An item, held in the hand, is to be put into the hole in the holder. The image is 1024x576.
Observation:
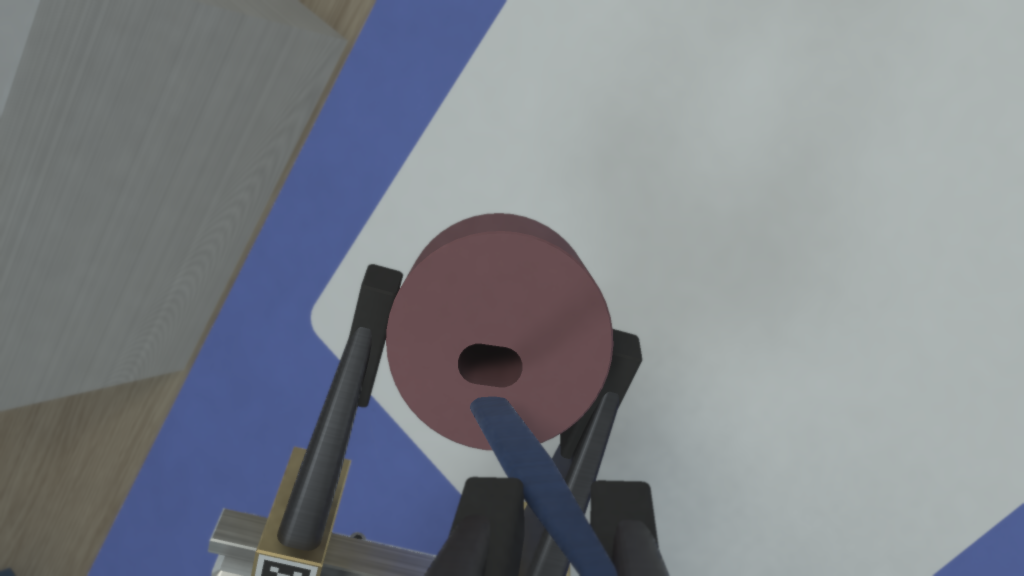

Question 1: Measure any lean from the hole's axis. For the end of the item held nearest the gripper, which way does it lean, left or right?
right
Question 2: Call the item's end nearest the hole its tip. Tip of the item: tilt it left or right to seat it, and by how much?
Right by 9°
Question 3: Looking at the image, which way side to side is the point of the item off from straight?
Left
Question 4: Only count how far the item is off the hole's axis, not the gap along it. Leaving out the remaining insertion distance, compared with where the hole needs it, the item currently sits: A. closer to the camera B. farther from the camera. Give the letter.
B
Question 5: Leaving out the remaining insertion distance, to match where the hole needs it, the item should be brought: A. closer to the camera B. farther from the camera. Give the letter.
A
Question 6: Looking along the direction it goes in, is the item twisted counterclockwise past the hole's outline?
Yes.
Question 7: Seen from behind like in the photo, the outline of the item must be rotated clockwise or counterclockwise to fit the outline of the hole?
clockwise
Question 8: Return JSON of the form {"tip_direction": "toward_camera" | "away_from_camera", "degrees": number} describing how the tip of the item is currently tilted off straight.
{"tip_direction": "away_from_camera", "degrees": 5}
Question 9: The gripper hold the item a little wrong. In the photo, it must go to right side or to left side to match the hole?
Right side
